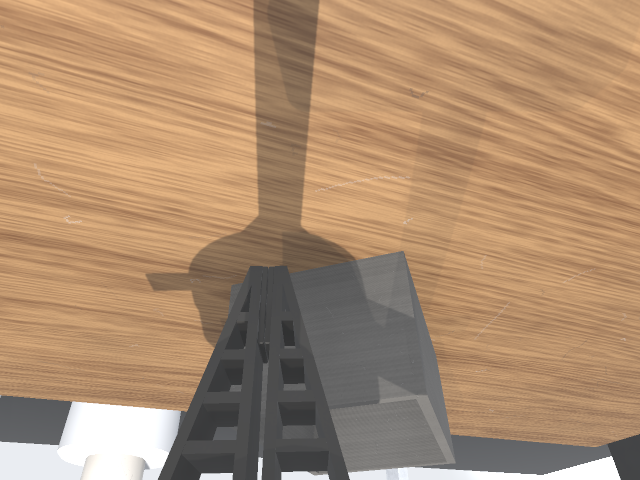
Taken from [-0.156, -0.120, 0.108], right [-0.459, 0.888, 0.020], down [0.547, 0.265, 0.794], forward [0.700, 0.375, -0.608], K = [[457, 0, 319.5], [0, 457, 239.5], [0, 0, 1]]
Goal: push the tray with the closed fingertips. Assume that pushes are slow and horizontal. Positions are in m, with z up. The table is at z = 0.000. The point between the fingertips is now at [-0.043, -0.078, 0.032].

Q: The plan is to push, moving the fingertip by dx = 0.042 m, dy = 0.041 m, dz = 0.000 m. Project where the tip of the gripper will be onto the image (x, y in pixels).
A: [324, 351]

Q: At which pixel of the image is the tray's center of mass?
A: [351, 369]

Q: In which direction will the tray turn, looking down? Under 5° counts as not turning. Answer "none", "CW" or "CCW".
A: none
